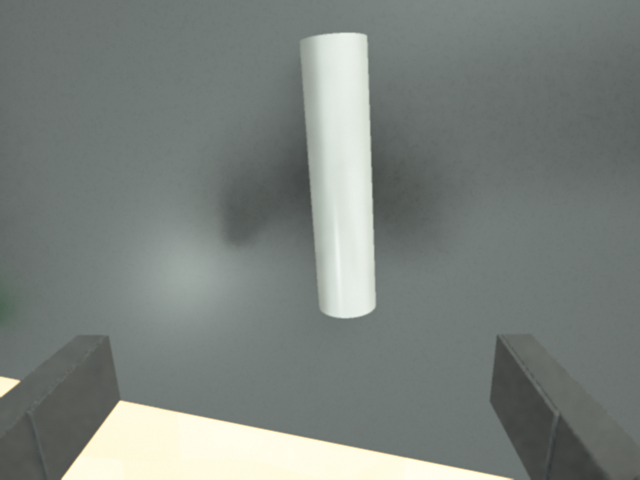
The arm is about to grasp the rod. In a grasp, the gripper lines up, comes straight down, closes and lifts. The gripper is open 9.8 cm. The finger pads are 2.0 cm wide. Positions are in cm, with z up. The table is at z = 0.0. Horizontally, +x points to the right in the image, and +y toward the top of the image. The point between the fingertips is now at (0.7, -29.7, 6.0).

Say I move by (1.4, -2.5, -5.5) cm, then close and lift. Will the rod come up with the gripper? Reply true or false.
false

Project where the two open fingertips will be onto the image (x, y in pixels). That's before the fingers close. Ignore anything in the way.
(225, 342) and (472, 342)

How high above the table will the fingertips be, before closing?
0.5 cm

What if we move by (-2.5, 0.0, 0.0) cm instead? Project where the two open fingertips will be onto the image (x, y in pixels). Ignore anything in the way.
(21, 366) and (392, 366)

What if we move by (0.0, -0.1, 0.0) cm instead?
(115, 371) and (492, 372)

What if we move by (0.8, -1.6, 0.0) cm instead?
(152, 419) and (517, 421)

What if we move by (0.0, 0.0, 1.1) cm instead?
(92, 394) and (509, 396)
